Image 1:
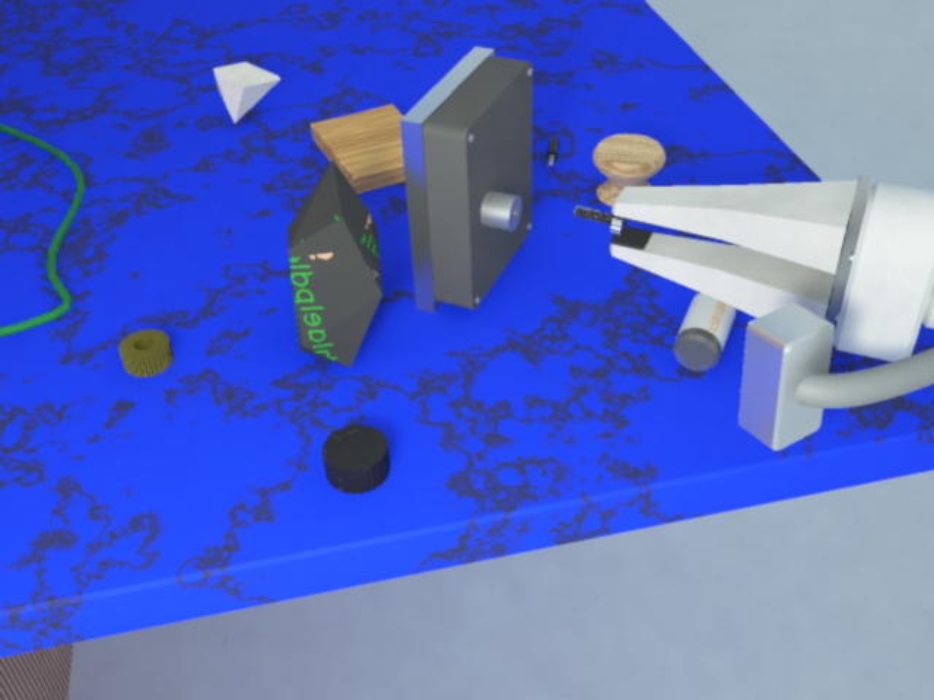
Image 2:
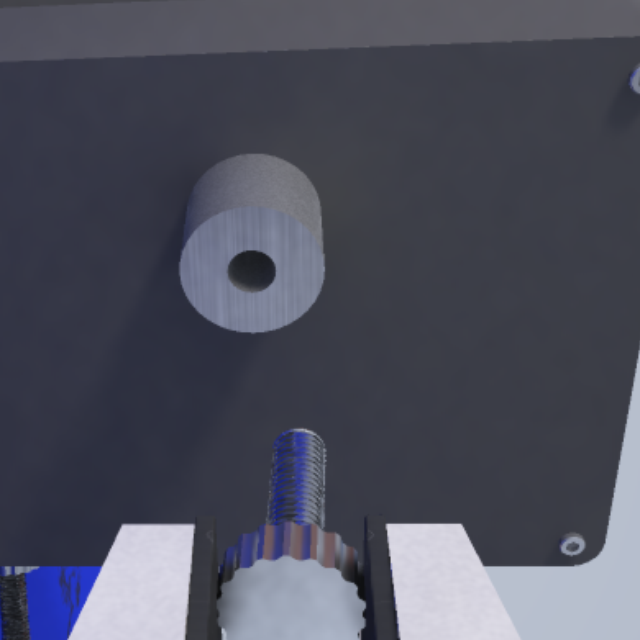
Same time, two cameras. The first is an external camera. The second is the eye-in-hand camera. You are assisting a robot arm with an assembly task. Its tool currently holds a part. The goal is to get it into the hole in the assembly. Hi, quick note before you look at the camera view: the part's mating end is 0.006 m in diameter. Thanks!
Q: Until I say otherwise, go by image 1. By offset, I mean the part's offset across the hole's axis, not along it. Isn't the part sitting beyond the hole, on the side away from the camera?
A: Yes
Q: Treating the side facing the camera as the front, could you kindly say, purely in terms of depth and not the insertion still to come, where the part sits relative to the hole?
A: Behind it
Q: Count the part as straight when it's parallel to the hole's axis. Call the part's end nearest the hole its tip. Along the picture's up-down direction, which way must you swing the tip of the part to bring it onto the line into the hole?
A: Downward
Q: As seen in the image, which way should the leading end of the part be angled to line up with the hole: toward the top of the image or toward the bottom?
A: bottom
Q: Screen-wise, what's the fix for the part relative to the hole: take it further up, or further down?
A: Take it further down on the screen.
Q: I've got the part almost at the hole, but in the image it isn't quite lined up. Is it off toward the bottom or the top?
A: top
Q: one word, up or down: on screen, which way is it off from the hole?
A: up
